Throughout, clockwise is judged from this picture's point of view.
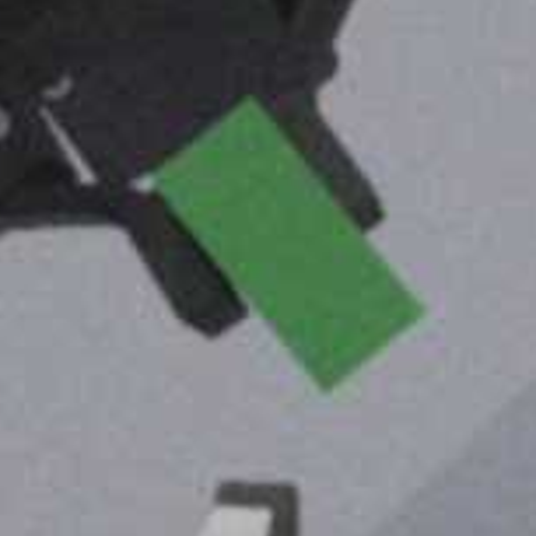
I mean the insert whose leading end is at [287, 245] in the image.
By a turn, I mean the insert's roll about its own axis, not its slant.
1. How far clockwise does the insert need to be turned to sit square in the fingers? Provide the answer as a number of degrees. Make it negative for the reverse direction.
3.7
